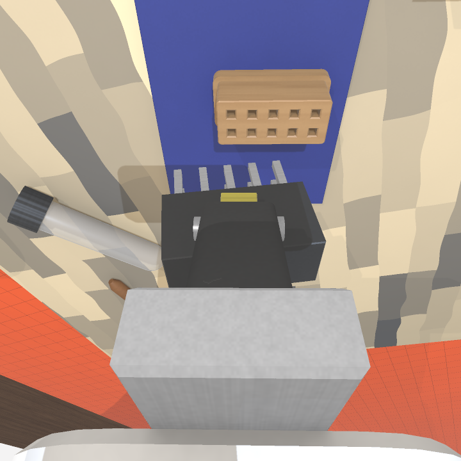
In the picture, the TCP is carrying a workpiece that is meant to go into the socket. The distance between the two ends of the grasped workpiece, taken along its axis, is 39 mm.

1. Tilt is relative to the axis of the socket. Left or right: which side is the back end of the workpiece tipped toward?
Right

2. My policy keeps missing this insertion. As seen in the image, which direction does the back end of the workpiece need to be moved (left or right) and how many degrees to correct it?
Left, 7.8 degrees

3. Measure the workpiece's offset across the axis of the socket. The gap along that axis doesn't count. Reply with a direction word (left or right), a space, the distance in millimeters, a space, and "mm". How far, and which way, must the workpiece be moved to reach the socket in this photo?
right 17.0 mm

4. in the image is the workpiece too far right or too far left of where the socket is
too far left

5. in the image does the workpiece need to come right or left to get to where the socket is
right
